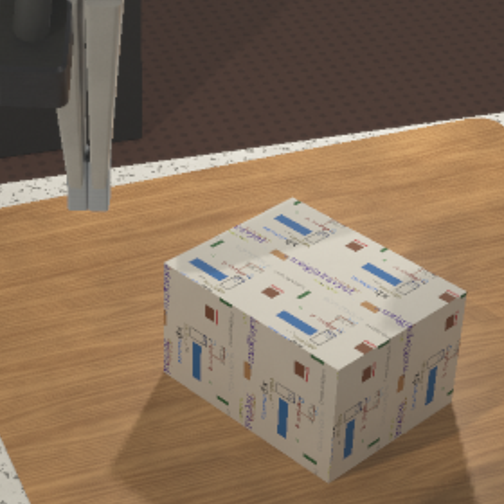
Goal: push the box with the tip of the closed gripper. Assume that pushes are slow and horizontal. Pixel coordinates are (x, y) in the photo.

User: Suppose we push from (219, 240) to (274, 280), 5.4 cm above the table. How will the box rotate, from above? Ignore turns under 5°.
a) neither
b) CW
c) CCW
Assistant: a
